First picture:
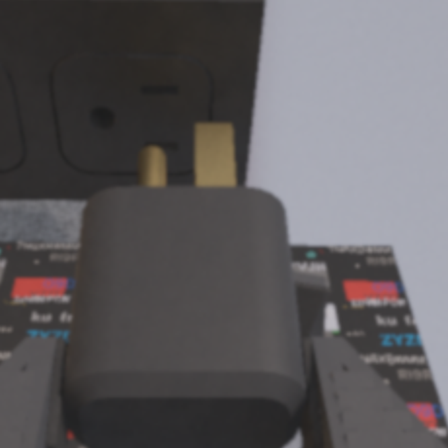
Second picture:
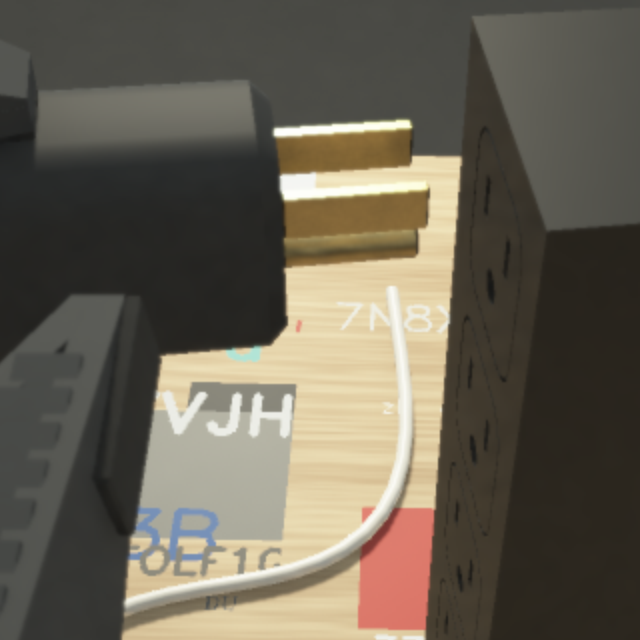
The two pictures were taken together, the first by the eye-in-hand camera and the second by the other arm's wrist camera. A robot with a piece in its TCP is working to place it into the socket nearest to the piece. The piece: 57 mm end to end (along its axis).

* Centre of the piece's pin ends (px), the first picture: (184, 155)
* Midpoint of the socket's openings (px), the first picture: (133, 118)
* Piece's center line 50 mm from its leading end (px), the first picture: (184, 387)
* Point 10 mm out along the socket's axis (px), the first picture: (130, 154)
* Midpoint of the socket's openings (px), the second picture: (493, 255)
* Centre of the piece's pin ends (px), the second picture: (418, 204)
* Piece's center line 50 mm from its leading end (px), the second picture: (19, 234)
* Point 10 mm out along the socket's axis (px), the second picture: (421, 261)
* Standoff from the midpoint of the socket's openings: 11 mm
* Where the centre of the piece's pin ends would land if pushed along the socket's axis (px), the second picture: (498, 198)
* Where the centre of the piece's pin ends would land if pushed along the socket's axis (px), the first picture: (184, 117)

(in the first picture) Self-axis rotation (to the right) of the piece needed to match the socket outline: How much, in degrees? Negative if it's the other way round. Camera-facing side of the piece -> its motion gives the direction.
1

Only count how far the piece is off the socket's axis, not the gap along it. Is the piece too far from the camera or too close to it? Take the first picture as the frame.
Too close to the camera, by 1 mm.

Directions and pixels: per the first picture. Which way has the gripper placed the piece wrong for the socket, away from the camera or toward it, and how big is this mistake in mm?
Toward the camera, 1 mm.

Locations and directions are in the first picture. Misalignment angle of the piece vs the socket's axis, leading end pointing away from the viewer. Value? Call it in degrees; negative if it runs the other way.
0

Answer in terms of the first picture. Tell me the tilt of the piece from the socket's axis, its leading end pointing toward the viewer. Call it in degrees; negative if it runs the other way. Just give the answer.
0

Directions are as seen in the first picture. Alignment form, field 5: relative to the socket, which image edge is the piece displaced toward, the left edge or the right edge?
Right edge
